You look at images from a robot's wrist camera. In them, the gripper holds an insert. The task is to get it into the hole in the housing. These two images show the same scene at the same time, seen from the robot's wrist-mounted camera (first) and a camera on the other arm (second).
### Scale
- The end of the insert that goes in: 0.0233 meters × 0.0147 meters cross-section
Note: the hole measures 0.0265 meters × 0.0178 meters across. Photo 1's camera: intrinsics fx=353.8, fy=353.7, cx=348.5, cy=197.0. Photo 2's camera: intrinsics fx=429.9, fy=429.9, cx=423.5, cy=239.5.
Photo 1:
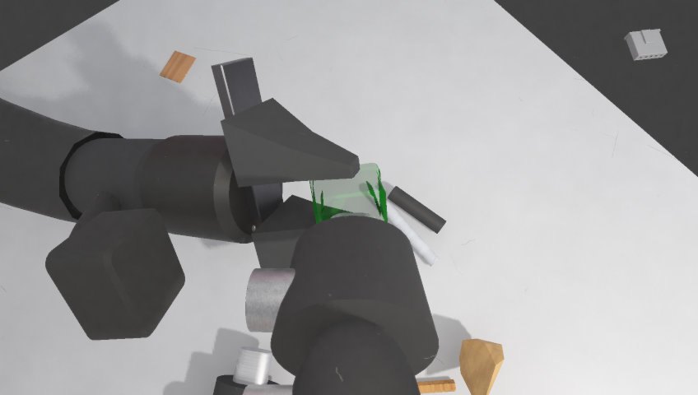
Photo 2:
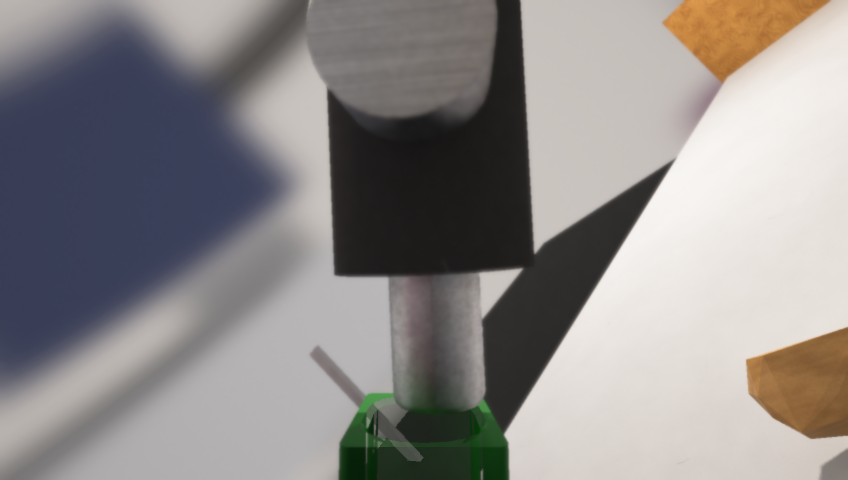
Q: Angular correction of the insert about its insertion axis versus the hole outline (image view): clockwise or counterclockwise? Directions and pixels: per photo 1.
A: counterclockwise

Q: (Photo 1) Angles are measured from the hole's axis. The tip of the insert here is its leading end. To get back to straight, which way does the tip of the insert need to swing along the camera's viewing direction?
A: Toward the camera

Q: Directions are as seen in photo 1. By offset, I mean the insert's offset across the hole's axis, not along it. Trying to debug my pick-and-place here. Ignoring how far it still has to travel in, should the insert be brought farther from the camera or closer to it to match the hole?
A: Closer

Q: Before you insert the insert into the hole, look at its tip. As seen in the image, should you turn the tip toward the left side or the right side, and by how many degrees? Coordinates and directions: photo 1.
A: The left side, 5 degrees

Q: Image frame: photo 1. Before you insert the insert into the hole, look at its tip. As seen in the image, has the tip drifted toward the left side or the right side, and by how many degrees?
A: The right side, 5 degrees
